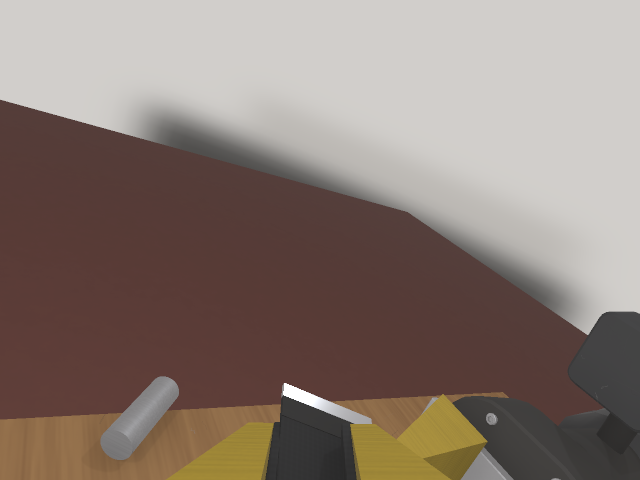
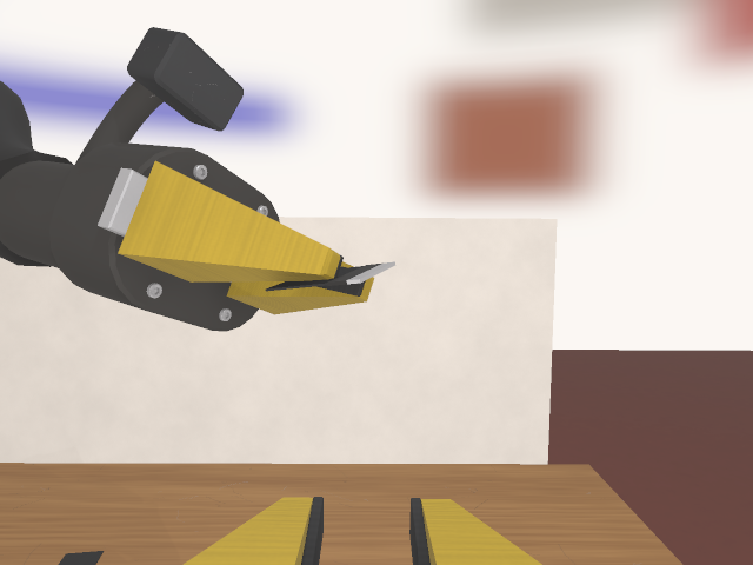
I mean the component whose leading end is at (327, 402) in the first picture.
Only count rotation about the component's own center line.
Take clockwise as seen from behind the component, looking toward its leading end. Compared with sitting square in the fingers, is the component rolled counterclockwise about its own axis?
No

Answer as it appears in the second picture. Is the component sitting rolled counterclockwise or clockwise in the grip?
Counterclockwise

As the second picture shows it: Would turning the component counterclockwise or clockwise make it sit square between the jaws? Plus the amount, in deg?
Clockwise, 29°

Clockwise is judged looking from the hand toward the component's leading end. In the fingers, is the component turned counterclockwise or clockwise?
Clockwise
